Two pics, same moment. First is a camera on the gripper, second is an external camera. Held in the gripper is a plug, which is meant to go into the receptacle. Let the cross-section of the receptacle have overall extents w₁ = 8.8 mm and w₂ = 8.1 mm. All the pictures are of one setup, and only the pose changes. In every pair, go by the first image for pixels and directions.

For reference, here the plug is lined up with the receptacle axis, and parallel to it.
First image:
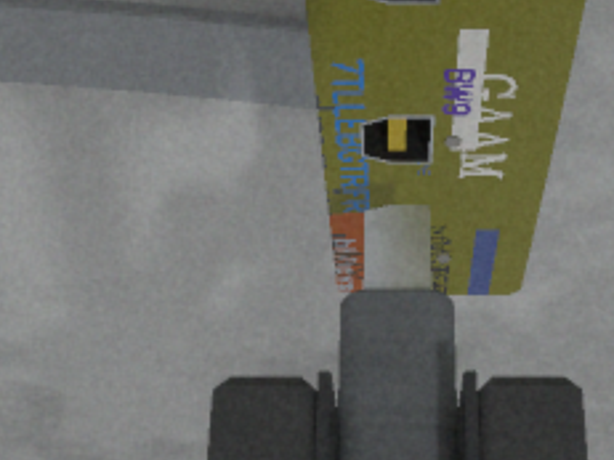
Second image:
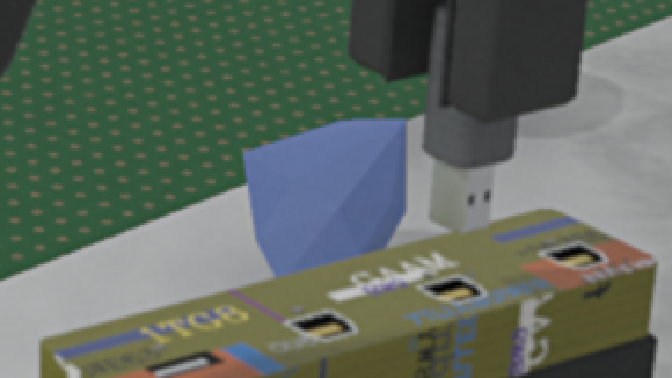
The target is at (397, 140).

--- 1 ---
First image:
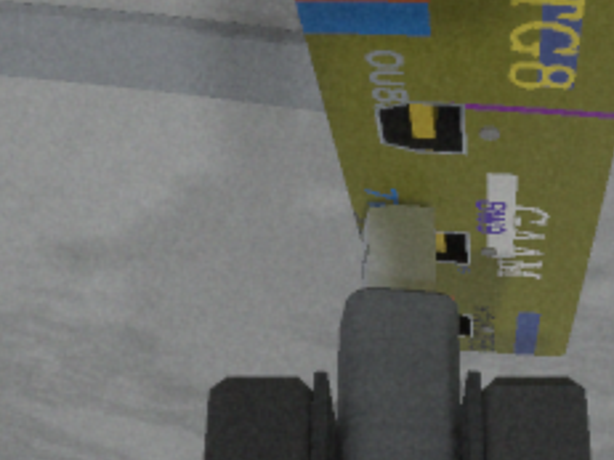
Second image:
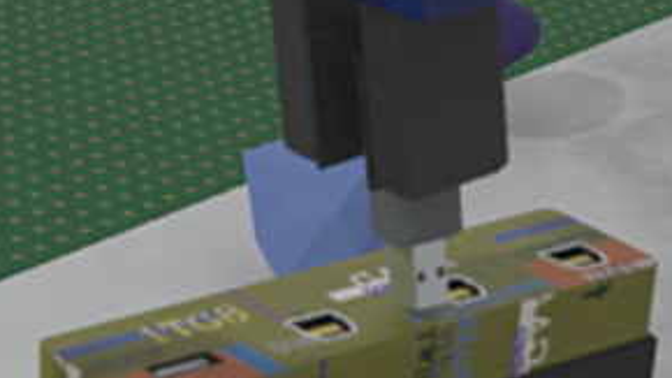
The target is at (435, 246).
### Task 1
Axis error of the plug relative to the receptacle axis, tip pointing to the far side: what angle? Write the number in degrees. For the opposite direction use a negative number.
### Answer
+7
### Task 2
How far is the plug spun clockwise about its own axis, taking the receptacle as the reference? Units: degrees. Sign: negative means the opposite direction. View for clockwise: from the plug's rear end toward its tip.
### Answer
+14
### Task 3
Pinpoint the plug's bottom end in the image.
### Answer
(396, 222)

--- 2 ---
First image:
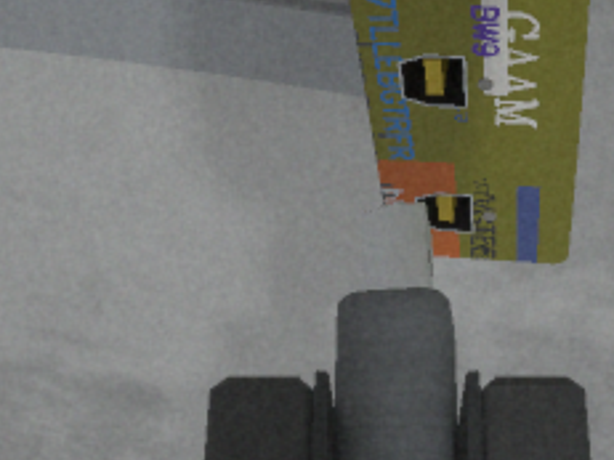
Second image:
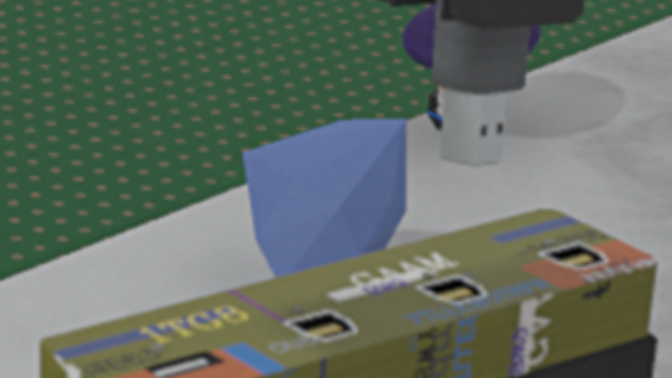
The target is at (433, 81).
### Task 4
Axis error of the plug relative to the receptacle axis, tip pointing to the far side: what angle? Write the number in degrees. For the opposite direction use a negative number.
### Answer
-3
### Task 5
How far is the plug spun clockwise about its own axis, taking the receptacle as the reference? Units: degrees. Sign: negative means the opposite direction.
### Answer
-2
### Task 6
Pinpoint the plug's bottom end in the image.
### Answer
(397, 222)

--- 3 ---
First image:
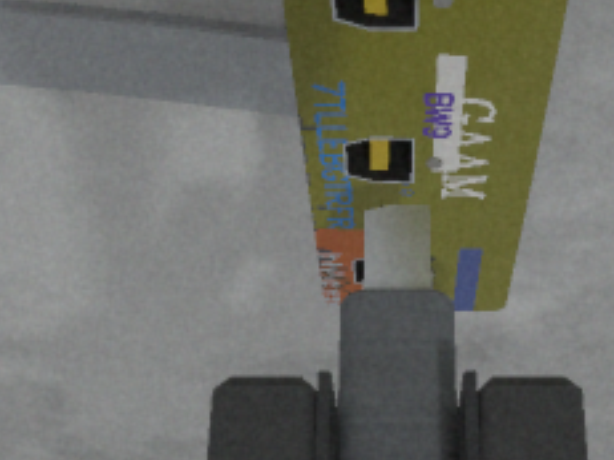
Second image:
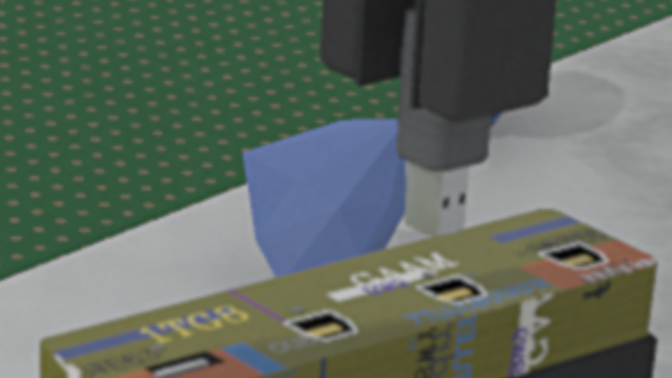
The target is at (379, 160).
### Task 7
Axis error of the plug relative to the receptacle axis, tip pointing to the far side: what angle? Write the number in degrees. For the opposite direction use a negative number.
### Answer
0
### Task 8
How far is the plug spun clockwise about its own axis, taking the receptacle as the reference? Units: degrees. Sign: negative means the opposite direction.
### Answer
0
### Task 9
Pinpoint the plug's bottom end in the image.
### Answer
(397, 222)

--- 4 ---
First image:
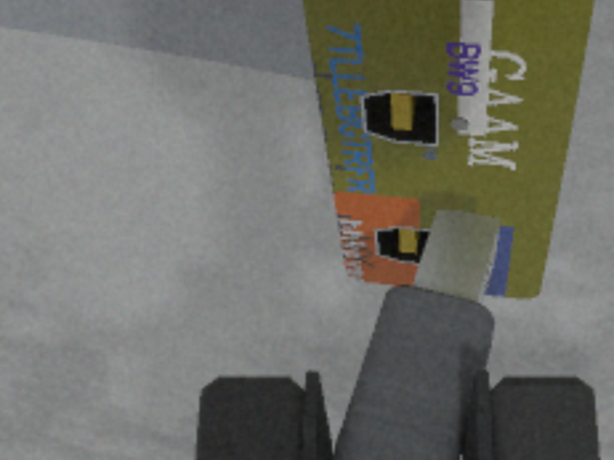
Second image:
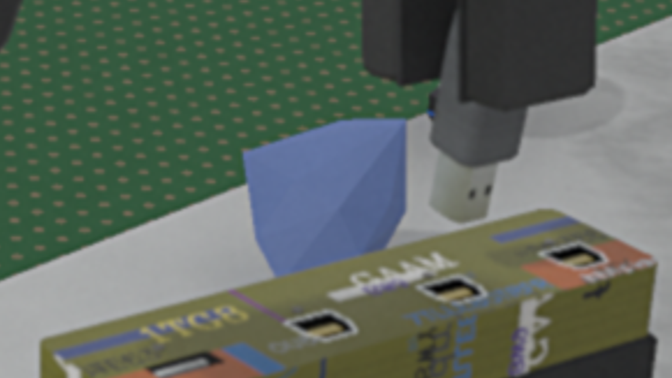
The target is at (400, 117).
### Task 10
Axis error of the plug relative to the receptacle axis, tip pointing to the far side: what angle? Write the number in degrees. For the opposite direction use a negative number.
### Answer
0
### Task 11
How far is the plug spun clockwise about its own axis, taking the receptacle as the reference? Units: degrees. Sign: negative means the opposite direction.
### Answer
+1
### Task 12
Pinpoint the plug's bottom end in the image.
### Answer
(467, 229)

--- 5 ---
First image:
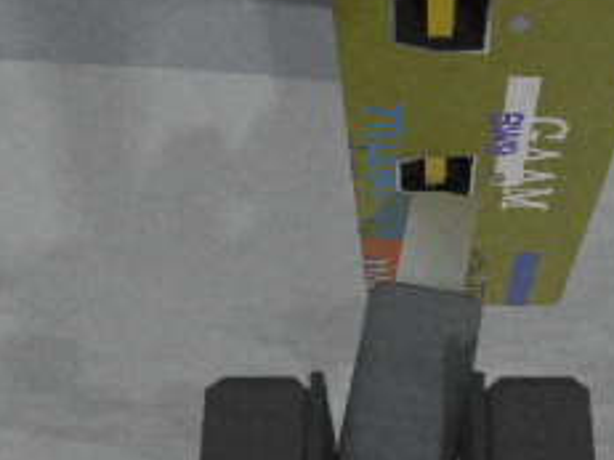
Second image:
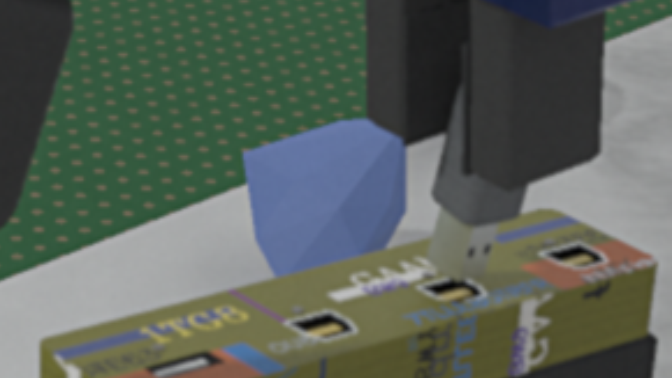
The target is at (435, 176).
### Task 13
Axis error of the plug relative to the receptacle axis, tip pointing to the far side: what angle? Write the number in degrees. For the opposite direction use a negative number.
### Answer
-2
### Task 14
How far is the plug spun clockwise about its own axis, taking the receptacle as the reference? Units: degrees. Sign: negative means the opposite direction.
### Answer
+1
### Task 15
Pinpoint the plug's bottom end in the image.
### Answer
(445, 206)
